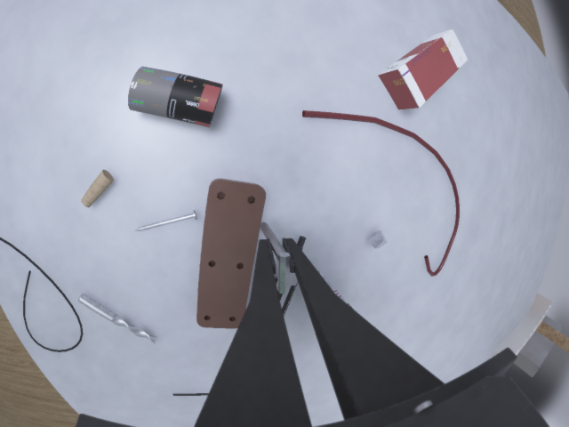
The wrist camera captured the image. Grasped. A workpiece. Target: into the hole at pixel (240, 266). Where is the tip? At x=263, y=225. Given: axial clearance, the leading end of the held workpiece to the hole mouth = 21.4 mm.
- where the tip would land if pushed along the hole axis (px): x=257, y=217
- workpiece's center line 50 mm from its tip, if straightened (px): x=283, y=253
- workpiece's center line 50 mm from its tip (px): x=281, y=254
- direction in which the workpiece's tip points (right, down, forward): [-0.27, -0.30, 0.92]
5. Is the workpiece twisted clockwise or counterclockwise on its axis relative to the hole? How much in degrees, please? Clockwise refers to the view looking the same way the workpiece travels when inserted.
Hard to tell from this view: probably between 6° counterclockwise and 43° counterclockwise. A closer look or another angle would help.
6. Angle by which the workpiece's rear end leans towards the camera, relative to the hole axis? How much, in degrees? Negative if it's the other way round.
0
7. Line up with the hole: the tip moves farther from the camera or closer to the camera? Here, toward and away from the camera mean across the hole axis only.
farther
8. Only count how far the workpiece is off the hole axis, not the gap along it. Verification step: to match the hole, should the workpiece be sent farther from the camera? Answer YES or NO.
YES
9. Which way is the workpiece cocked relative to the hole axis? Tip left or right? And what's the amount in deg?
right, 2°
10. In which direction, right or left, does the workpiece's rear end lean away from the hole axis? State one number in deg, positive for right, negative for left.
-2
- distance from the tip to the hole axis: 45.2 mm
